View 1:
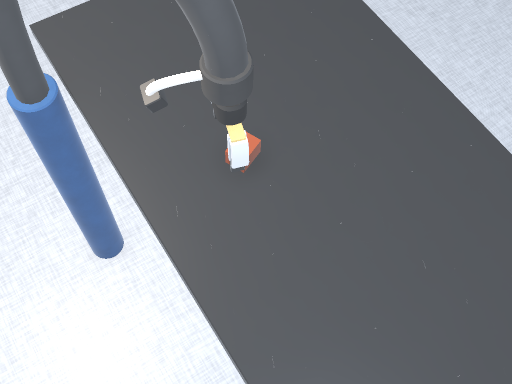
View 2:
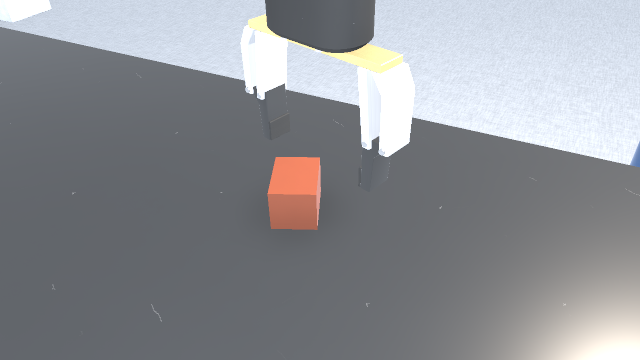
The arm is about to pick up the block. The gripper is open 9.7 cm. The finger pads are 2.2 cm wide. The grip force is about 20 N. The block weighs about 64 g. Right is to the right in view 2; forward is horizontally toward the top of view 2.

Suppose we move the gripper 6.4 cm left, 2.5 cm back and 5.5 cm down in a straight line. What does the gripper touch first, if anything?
The table
